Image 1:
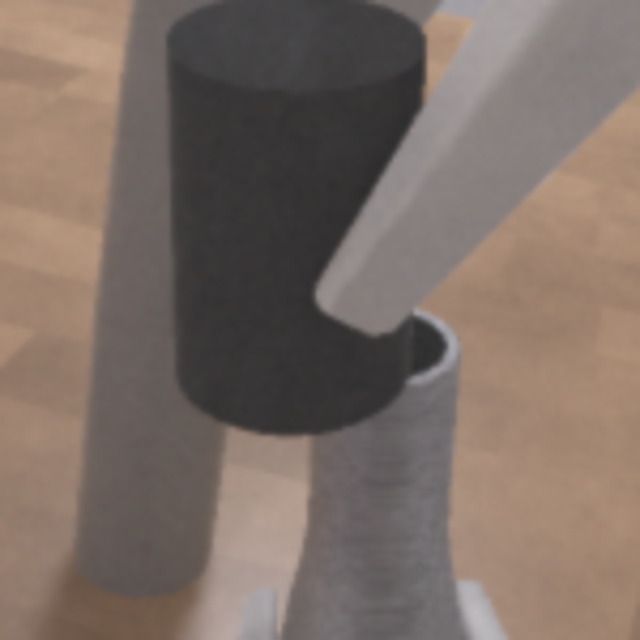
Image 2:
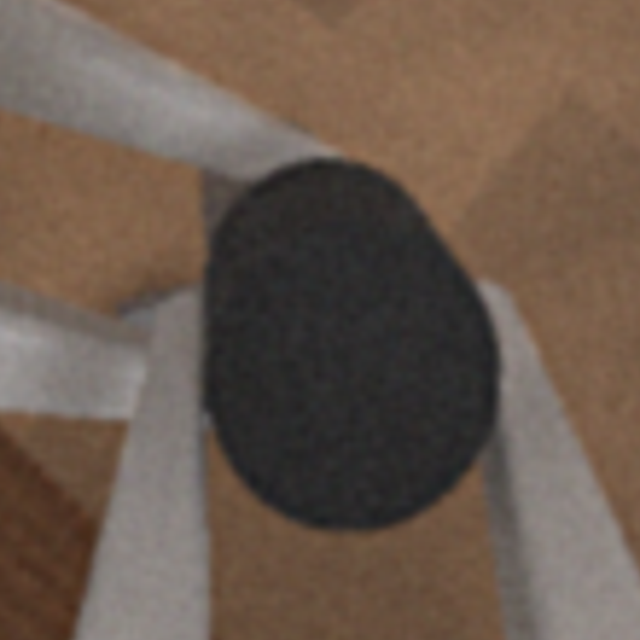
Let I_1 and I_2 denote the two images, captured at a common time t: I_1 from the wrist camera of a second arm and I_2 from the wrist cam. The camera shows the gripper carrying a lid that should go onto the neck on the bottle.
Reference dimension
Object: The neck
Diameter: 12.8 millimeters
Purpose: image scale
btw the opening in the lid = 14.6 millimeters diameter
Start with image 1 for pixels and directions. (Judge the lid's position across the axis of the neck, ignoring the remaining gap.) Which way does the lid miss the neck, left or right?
left
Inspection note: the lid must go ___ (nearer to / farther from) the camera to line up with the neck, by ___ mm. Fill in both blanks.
Farther from, 3.9 mm
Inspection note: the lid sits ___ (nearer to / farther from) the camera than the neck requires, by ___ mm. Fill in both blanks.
Nearer to, 3.9 mm
